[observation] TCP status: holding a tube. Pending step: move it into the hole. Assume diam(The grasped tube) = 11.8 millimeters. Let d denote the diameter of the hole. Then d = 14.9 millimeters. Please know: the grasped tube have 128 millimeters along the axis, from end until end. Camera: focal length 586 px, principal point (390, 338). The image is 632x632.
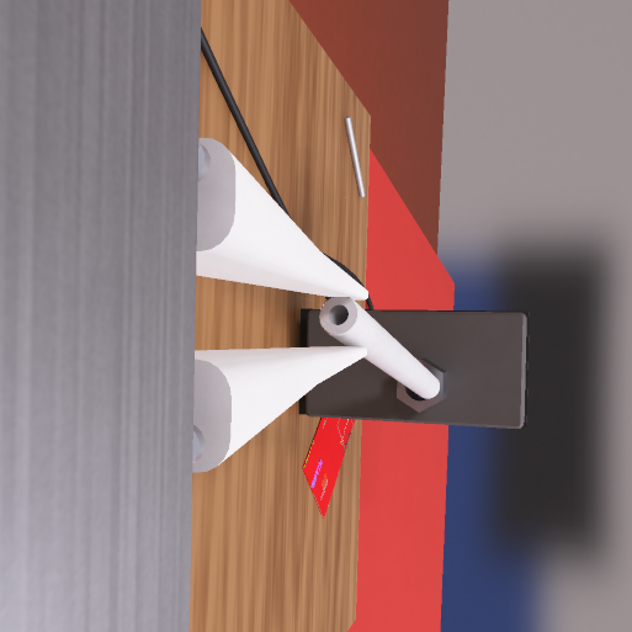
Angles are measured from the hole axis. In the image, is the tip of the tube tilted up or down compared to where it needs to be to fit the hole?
down
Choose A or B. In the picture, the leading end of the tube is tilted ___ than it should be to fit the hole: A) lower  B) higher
A
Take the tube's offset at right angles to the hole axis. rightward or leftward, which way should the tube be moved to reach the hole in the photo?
leftward
